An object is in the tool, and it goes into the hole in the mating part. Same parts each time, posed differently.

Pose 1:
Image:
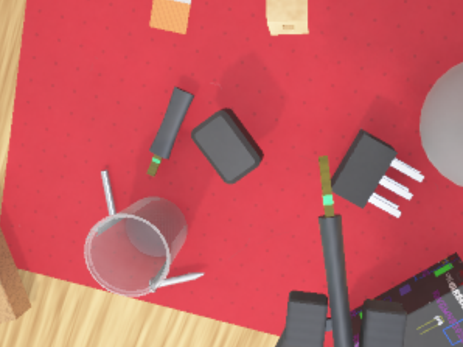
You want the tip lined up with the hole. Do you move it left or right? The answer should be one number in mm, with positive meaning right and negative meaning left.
-7

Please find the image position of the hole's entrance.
(288, 28)

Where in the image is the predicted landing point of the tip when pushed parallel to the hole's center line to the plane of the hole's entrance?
(320, 26)

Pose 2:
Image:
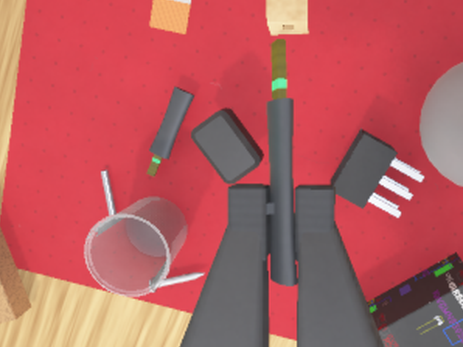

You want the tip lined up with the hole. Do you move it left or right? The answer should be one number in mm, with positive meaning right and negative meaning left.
+2

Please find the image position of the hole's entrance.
(288, 28)

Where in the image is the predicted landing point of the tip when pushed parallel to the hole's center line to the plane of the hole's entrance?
(278, 28)

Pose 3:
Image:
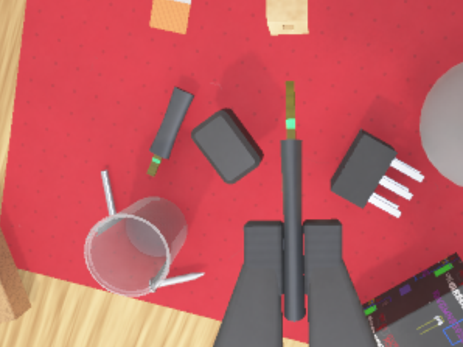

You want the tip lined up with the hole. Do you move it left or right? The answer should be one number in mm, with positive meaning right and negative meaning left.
0

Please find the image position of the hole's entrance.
(288, 28)

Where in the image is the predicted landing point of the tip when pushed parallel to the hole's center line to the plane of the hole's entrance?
(289, 31)

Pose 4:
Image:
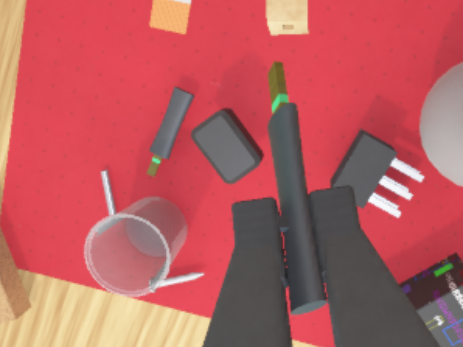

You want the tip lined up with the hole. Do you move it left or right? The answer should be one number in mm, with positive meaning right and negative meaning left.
+3

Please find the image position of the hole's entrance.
(288, 28)

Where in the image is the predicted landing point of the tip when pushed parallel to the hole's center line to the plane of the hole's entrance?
(274, 29)

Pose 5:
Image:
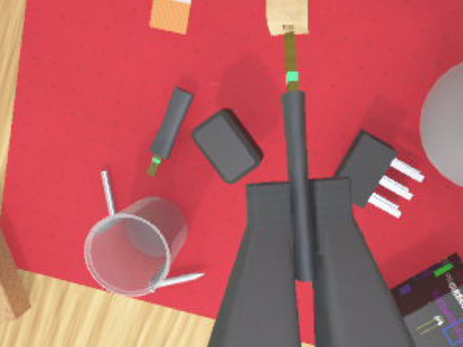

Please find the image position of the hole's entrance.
(288, 28)

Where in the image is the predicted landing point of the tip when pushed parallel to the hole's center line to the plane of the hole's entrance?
(288, 26)
